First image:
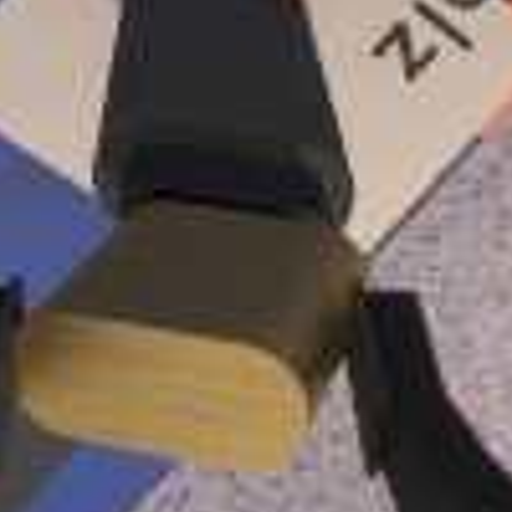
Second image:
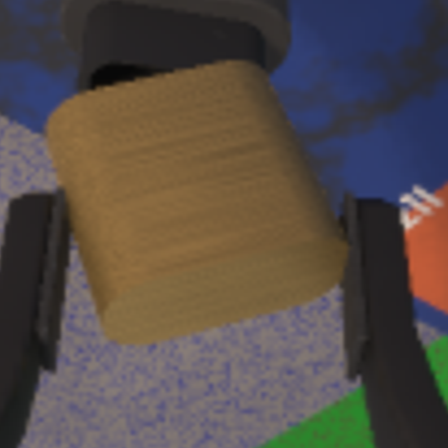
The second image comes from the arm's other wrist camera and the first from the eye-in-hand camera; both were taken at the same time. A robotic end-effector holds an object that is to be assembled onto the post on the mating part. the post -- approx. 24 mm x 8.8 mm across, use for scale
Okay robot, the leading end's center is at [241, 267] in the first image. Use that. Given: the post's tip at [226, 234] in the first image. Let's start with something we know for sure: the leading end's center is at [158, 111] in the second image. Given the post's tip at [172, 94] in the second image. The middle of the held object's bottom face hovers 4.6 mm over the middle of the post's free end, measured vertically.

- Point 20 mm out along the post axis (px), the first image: [231, 332]
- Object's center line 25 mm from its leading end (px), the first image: [161, 380]
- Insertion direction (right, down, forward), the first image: [0.02, -0.52, 0.86]
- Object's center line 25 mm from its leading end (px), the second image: [223, 276]
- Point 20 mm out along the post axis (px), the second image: [166, 217]
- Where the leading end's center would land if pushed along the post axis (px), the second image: [159, 85]
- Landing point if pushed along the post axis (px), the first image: [240, 247]
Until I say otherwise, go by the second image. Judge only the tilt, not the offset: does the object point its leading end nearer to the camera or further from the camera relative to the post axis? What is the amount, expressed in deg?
Nearer, 2 deg
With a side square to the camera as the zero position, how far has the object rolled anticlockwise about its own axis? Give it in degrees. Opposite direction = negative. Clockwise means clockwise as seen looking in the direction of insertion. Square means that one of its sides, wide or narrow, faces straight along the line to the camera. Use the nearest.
-13
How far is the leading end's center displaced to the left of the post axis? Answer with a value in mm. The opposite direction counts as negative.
1.6
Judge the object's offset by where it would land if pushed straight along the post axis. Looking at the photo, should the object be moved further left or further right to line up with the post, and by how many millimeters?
Further right, 1.6 mm
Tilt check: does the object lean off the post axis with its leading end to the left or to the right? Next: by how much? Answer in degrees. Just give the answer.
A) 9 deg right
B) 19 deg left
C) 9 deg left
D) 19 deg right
B
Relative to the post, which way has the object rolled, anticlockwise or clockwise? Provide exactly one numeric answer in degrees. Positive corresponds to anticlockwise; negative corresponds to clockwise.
11
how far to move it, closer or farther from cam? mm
farther, 1.5 mm
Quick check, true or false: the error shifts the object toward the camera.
True
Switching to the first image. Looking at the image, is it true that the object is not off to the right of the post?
No
